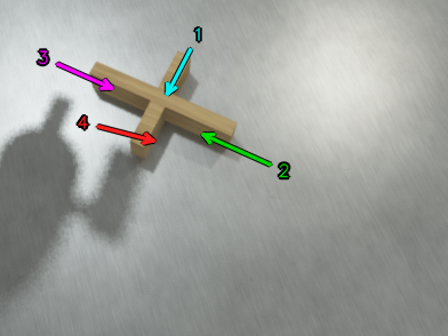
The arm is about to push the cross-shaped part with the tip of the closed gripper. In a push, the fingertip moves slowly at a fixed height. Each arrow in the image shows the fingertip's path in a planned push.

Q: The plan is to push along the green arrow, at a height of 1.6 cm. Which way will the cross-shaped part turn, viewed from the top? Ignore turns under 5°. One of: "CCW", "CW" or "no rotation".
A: no rotation
